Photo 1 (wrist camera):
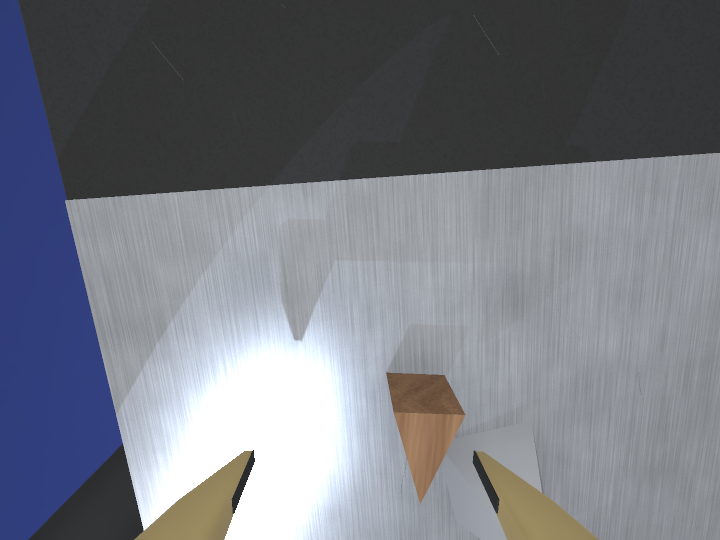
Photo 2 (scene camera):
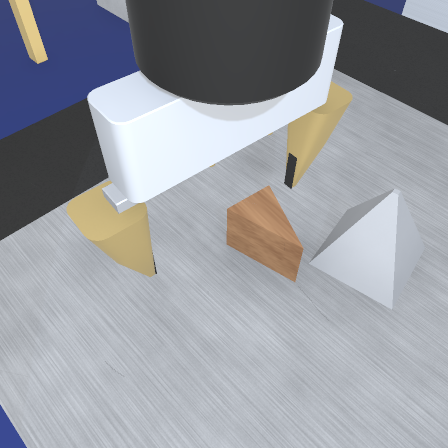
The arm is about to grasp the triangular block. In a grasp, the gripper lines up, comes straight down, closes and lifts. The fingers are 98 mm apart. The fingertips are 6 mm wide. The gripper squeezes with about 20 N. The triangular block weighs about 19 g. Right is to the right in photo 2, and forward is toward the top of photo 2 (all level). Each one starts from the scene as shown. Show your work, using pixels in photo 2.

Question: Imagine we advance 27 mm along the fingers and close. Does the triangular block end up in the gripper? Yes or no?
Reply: Open fingertips: [159, 295] and [282, 214]
Their height above the table: 20 mm
Way in: clear.
The fingers overlap it by 18 mm from their tips.
Width at the pads: 31 mm
Once gripped, the pads press on it about 20° from head-on.
Weight: about 19 g
Center of mass: [263, 231], 2 mm horizontally from the middle of where it's gripped
The pads can hold that.
Answer: Yes

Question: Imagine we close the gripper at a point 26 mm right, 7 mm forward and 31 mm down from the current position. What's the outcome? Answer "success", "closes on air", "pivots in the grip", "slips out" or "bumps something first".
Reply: Open fingertips: [204, 288] and [318, 209]
Their height above the table: 16 mm
Way in: clear.
The fingers overlap it by 21 mm from their tips.
Width at the pads: 18 mm
Once gripped, the pads press on it about 20° from head-on.
Weight: about 19 g
Center of mass: [263, 231], 8 mm horizontally from the middle of where it's gripped
The pads can hold that.
Answer: success

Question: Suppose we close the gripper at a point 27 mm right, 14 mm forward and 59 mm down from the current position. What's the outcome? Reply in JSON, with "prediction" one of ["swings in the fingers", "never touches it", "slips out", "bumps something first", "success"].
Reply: Open fingertips: [207, 302] and [311, 227]
Their height above the table: -12 mm
Way in: a finger hits the table at [317, 220].
Answer: {"prediction": "bumps something first"}
